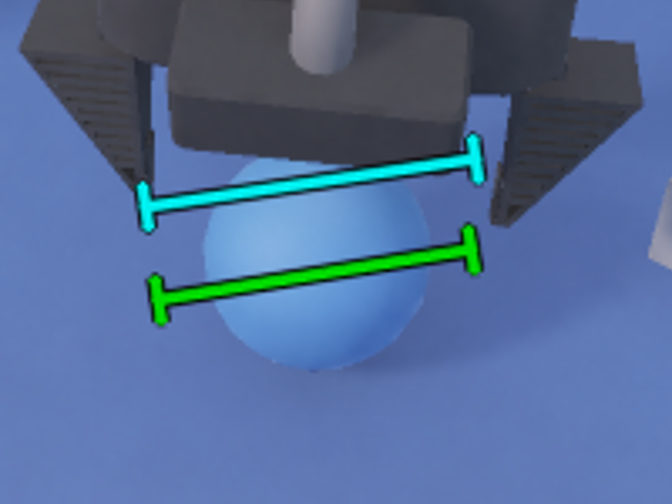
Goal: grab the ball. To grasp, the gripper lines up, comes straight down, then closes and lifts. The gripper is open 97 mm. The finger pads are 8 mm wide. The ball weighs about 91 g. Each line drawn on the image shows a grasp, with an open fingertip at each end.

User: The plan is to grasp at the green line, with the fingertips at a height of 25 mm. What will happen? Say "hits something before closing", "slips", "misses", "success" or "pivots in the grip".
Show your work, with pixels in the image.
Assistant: Open fingertips: [158, 300] and [471, 249]
Way in: clear.
The fingers overlap it by 41 mm from their tips.
Width at the pads: 66 mm
Once gripped, the pads press on it head-on.
Weight: about 91 g
Center of mass: [317, 255], 1 mm horizontally from the middle of where it's gripped
The pads can hold that.
Answer: success
